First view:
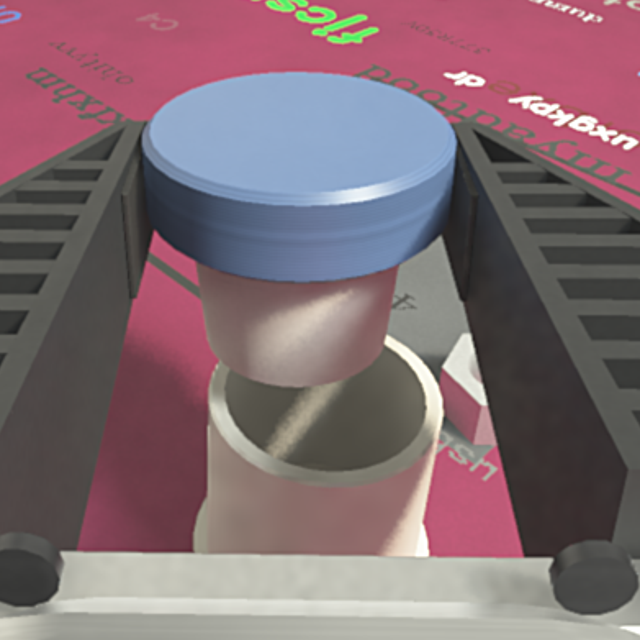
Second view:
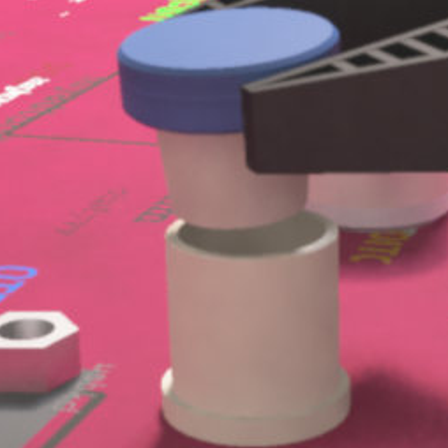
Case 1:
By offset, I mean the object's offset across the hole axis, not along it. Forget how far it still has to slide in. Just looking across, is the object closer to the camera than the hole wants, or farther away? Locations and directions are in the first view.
farther away

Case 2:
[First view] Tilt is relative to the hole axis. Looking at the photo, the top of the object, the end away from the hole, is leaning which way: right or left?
left

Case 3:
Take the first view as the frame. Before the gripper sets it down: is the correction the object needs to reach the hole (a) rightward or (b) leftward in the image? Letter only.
a

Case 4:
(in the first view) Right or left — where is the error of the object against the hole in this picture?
Left

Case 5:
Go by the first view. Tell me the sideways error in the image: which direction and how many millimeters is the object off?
Left, 4.9 mm

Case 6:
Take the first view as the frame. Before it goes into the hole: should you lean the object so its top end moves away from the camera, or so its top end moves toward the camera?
toward
